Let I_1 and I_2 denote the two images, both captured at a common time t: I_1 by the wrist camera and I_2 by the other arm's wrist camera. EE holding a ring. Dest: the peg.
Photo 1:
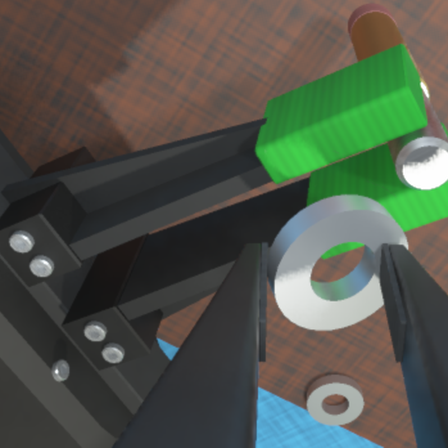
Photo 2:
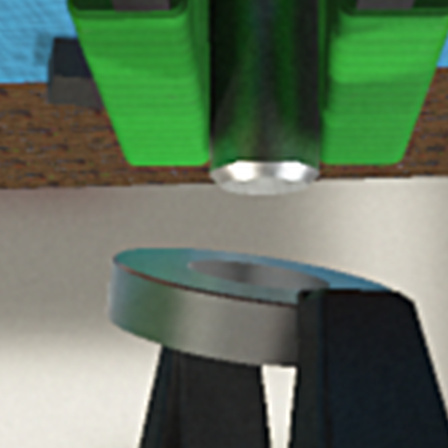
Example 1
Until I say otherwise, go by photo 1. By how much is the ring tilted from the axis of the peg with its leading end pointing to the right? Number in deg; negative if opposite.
-17
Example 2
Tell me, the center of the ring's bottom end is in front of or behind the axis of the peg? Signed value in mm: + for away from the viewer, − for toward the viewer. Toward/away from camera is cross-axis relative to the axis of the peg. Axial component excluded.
+5.9
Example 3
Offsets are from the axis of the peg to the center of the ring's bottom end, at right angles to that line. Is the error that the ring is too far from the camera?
Yes
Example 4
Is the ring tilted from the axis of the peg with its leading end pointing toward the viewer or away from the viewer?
Toward
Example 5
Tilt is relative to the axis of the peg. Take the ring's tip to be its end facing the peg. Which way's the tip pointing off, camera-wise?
Toward the camera.
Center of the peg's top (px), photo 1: x=427, y=167
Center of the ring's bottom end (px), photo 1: x=332, y=254
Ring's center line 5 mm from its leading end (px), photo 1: x=342, y=271
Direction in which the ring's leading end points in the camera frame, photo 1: [-0.31, -0.37, 0.88]
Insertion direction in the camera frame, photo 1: [-0.01, -0.37, 0.93]
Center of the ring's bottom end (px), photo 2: x=259, y=274
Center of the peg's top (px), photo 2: x=265, y=186
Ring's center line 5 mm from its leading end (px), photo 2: x=251, y=326
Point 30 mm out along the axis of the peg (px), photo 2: x=268, y=445
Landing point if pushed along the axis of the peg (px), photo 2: x=257, y=135
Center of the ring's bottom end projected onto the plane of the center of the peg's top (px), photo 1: x=328, y=215
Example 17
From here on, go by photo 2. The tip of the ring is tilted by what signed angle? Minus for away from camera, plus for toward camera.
+15°
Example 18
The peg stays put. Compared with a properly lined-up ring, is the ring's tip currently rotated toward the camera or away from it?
The tip is rotated 15° toward the camera.
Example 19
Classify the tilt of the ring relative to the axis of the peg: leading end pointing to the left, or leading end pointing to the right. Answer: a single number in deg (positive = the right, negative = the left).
+9
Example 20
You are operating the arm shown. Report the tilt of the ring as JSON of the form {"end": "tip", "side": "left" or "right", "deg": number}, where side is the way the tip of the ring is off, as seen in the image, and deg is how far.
{"end": "tip", "side": "right", "deg": 9}
